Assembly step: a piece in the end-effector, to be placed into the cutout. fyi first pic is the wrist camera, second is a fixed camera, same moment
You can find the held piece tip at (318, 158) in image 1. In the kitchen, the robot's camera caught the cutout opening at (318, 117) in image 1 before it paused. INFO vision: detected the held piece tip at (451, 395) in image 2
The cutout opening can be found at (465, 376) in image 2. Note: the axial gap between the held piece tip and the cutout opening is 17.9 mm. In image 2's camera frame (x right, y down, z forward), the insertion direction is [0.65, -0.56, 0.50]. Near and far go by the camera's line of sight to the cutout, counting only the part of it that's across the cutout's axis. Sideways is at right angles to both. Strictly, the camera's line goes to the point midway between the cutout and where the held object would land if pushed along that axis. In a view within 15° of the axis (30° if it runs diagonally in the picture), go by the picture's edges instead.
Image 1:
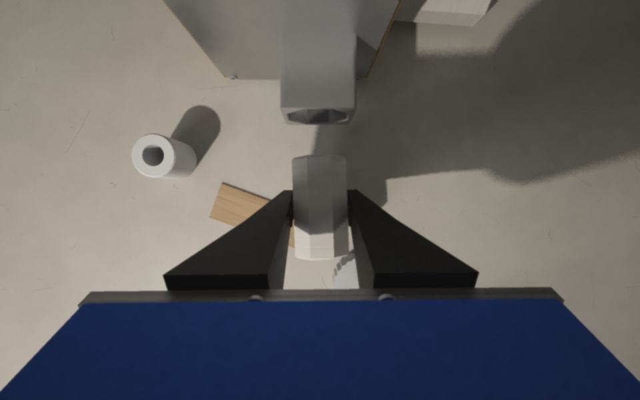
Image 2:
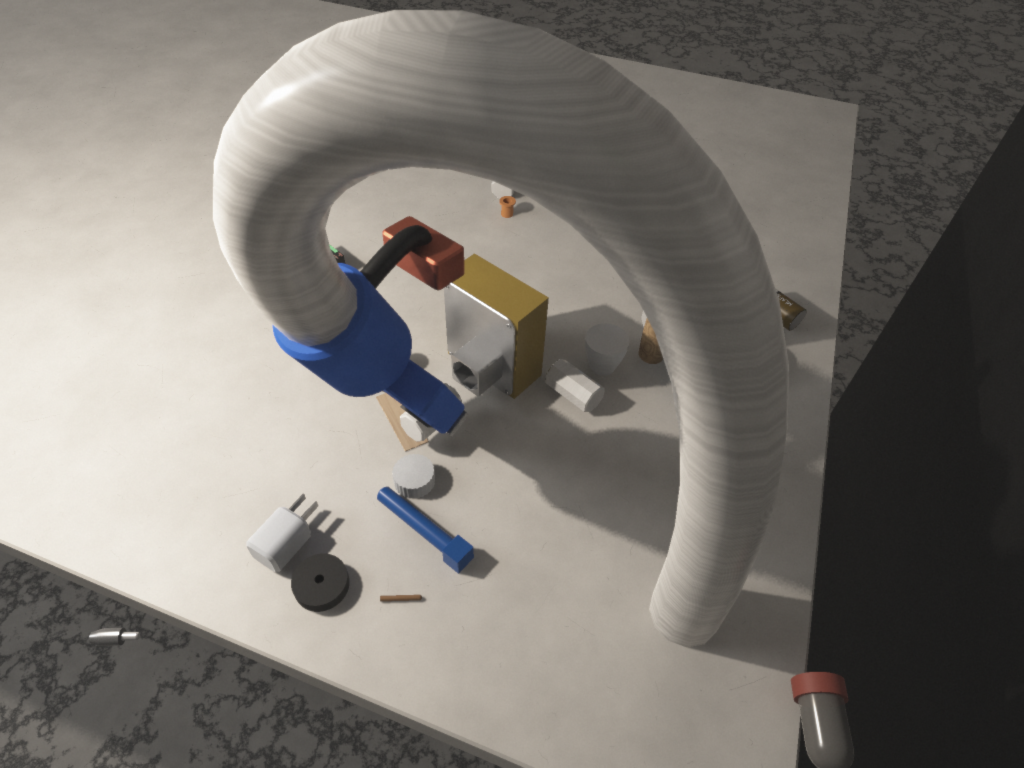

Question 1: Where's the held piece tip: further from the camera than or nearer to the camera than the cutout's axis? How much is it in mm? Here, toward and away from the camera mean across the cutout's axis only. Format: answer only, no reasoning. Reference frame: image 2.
Further, 8.4 mm
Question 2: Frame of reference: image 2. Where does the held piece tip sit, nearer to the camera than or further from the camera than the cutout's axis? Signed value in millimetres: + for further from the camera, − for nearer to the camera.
8.4
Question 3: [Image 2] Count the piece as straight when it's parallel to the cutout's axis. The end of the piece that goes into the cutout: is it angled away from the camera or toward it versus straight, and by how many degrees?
Away from the camera, 3°
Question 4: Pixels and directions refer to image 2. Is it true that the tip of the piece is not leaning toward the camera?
Yes
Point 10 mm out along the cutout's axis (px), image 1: (318, 139)
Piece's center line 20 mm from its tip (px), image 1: (320, 198)
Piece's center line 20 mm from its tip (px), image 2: (435, 408)
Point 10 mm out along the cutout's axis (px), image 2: (457, 382)
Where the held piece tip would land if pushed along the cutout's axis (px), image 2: (465, 383)
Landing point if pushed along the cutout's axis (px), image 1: (318, 122)
